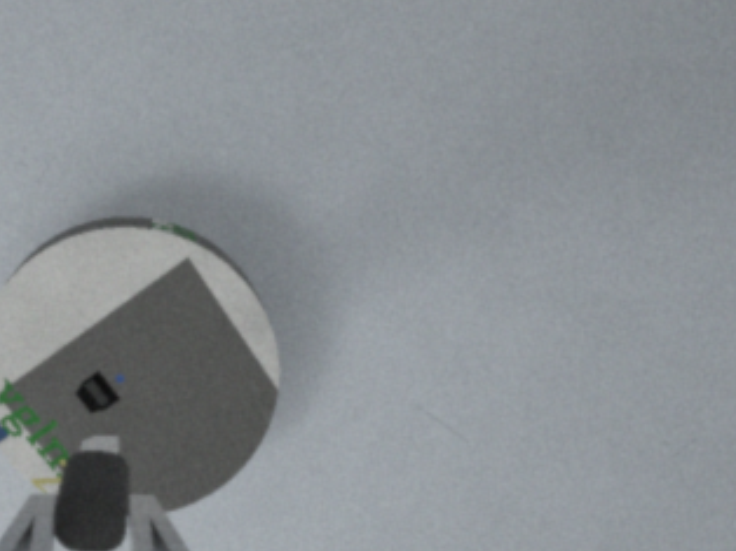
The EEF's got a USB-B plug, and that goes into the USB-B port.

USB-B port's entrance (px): [96, 394]
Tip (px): [100, 453]
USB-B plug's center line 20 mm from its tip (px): [94, 496]
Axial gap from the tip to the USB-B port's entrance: 30 mm
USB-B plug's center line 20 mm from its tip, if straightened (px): [93, 500]
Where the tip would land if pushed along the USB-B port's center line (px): [109, 400]
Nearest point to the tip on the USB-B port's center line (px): [85, 447]
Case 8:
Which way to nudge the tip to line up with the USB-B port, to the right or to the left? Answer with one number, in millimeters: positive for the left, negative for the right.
3
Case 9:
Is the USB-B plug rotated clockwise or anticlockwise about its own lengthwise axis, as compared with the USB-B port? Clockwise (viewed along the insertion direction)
Clockwise
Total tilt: 2.2°
